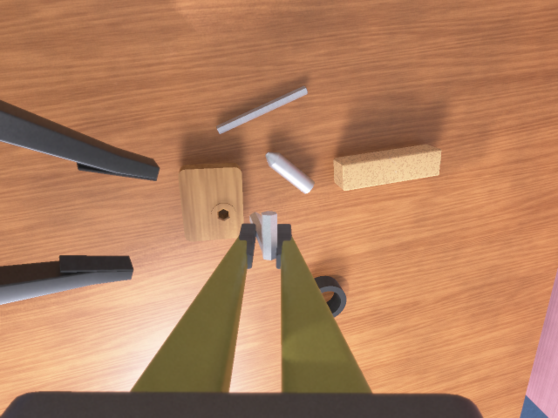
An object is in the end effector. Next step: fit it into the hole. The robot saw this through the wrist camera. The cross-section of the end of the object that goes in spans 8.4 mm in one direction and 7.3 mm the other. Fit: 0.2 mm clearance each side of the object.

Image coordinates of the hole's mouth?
(223, 214)
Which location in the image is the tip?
(254, 217)
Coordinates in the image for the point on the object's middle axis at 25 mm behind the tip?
(260, 229)
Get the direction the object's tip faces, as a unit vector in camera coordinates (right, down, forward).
[-0.20, -0.27, 0.94]
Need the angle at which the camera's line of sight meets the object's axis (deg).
19°
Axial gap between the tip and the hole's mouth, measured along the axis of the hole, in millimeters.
32 mm
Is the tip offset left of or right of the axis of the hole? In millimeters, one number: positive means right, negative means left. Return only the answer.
21
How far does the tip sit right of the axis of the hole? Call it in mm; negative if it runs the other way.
21
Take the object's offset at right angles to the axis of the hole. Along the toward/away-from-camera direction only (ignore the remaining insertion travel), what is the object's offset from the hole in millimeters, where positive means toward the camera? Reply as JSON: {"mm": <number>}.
{"mm": 6}
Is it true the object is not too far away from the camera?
Yes
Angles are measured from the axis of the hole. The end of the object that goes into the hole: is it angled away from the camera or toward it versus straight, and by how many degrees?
Away from the camera, 6°
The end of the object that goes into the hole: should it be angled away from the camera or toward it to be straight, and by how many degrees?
Toward the camera, 6°
